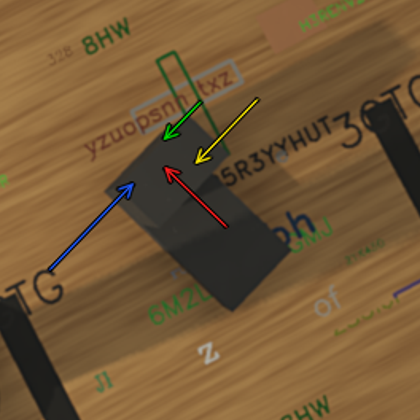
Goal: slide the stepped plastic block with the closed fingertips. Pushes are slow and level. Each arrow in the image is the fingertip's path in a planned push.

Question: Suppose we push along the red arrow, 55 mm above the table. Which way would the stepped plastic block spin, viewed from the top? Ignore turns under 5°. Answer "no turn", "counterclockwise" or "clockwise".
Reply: no turn
